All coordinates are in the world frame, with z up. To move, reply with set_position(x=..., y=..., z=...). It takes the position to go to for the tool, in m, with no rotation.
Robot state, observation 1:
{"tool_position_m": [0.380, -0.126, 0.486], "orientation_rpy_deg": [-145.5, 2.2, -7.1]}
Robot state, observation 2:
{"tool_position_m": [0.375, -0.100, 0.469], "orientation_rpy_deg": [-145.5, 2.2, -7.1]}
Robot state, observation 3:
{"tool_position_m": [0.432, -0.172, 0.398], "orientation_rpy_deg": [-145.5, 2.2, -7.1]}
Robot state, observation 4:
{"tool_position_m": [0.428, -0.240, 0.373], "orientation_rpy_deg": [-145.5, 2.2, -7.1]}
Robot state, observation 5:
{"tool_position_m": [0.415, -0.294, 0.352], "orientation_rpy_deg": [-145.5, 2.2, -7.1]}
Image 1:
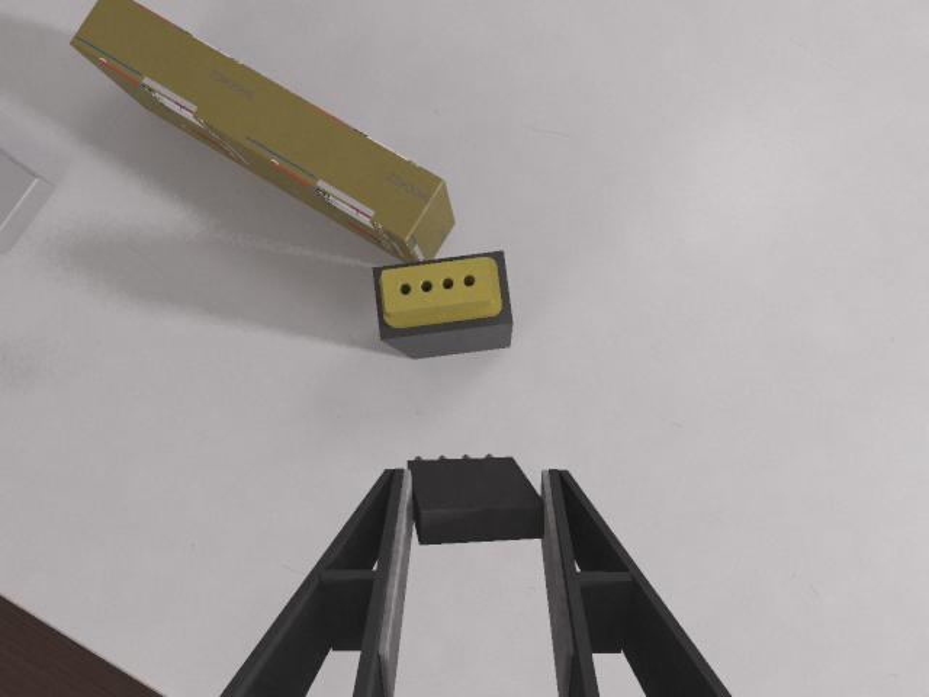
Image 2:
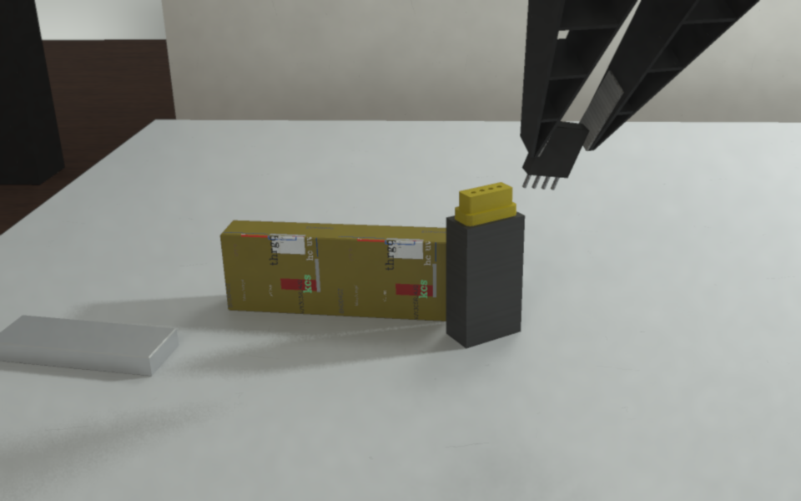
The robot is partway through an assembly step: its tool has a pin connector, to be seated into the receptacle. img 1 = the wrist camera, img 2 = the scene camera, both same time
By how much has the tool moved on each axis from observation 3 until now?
[-0.017, -0.122, -0.046]

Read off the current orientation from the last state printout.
[-145.5, 2.2, -7.1]

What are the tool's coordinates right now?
[0.415, -0.294, 0.352]
